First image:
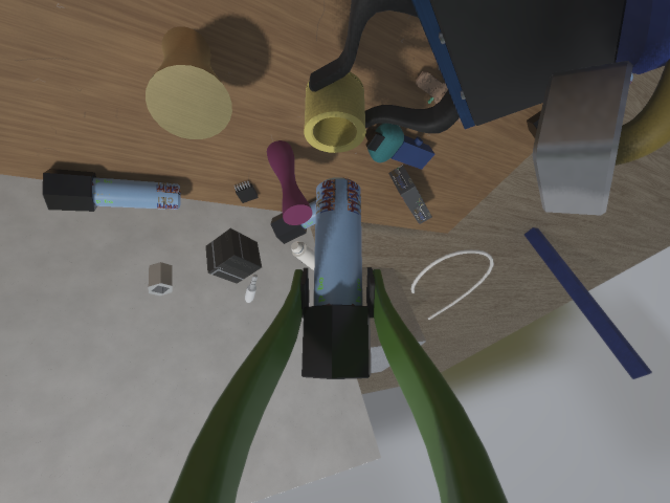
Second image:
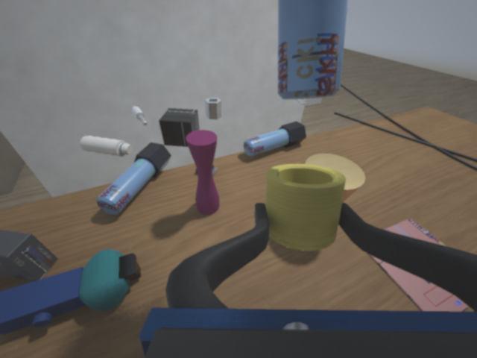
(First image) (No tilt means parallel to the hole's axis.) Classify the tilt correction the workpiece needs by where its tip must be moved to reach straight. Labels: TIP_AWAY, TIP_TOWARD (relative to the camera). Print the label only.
TIP_AWAY
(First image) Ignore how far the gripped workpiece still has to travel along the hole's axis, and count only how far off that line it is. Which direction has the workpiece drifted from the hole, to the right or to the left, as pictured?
It has drifted to the right.
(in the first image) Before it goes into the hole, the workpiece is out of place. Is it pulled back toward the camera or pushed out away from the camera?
Pushed out
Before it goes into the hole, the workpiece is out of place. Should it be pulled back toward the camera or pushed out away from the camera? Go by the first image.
Pulled back
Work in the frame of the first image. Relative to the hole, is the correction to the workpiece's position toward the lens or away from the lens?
Toward the lens
